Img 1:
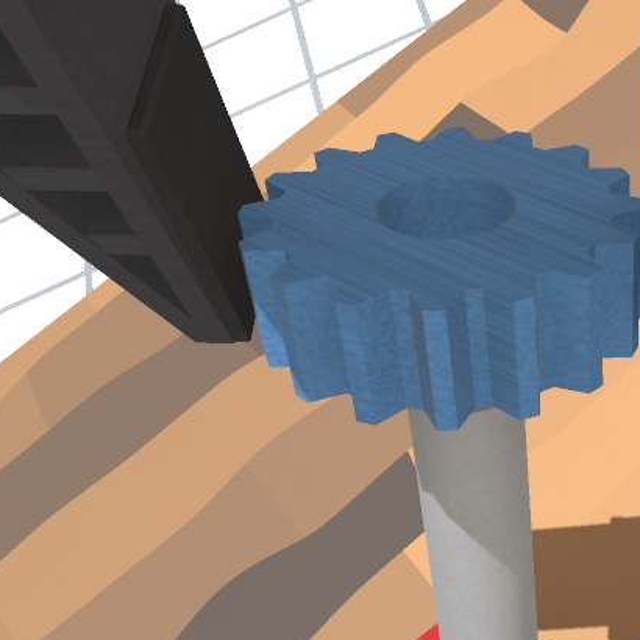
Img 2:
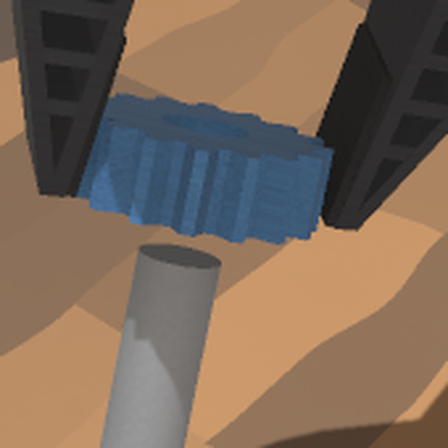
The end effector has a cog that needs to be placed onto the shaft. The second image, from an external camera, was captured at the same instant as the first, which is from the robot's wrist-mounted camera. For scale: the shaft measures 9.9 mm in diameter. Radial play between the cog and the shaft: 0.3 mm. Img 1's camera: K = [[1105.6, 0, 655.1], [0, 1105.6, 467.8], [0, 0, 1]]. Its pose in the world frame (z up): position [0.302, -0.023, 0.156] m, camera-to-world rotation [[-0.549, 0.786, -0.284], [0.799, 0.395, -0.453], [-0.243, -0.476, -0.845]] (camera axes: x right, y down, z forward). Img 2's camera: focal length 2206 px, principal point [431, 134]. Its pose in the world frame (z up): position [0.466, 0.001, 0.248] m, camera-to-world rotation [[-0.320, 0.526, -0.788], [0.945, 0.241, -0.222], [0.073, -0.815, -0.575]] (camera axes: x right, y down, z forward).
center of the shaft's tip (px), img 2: [180, 255]
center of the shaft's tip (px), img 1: [463, 379]
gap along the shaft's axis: 6 mm
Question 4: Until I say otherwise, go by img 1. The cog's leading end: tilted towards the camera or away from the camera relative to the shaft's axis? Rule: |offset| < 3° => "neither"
neither
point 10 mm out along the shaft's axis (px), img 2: [196, 173]
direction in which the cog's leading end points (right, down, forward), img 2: [-0.21, 0.96, 0.16]
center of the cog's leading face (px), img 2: [189, 206]
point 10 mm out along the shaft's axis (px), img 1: [453, 274]
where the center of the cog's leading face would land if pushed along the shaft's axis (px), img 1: [463, 379]
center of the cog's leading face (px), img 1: [457, 317]
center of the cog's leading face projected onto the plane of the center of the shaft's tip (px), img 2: [180, 255]
